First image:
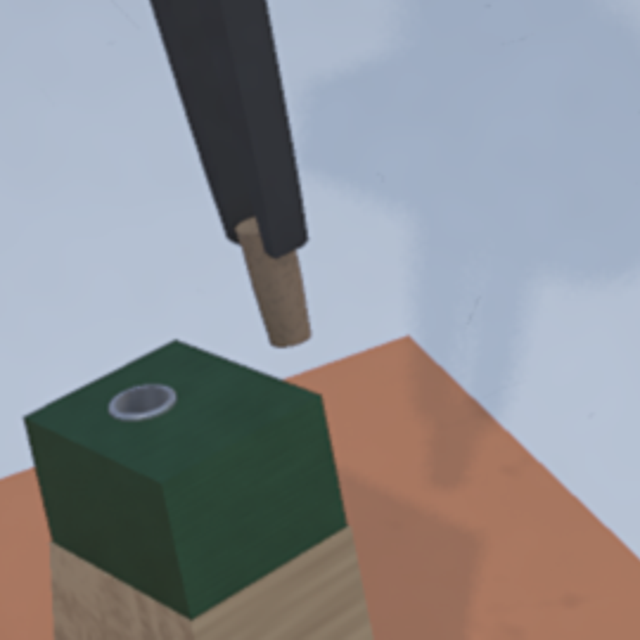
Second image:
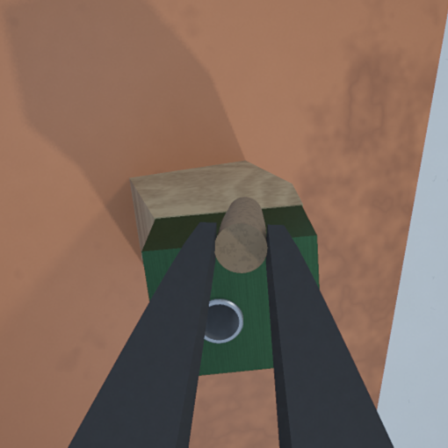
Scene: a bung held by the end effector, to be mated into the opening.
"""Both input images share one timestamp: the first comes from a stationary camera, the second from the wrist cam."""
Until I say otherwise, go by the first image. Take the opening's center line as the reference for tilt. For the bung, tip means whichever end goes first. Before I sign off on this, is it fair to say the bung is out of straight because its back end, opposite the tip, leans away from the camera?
Yes

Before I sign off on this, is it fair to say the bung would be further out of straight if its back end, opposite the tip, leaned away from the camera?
Yes

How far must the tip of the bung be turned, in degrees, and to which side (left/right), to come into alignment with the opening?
2 degrees, left

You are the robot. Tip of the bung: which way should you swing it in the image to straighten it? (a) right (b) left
b

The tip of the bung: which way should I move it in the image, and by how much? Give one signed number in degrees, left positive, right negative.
2°

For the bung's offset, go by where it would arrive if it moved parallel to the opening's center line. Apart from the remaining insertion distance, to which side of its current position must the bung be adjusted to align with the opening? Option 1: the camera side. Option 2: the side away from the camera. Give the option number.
1

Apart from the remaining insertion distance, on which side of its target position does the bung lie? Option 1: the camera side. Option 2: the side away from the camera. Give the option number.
2

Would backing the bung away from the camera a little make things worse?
Yes

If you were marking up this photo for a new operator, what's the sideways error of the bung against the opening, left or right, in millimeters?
Right, 35.9 mm
